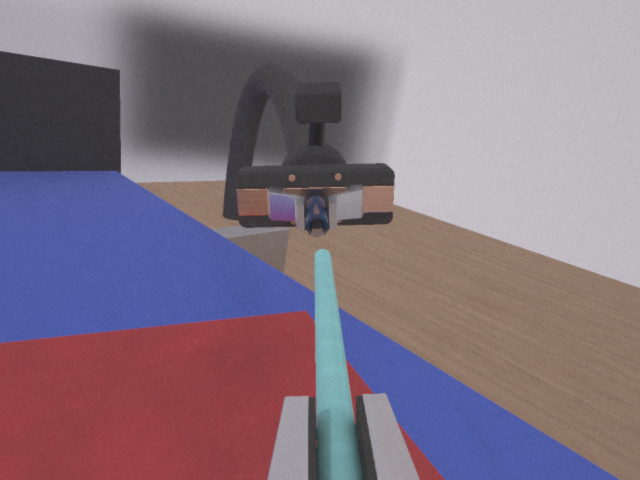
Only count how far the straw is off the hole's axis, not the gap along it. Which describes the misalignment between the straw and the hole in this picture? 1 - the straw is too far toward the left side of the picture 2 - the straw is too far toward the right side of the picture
2
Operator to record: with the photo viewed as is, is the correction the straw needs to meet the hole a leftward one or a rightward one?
Leftward
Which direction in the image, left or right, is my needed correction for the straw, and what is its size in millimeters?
Left, 1.6 mm
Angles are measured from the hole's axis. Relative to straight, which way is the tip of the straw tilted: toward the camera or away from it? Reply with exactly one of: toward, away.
away
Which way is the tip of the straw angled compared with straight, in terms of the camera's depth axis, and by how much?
Away from the camera, 5°
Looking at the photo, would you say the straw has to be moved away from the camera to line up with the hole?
Yes
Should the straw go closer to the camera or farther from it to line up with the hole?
Farther
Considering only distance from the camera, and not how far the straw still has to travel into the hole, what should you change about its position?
Move it farther from the camera
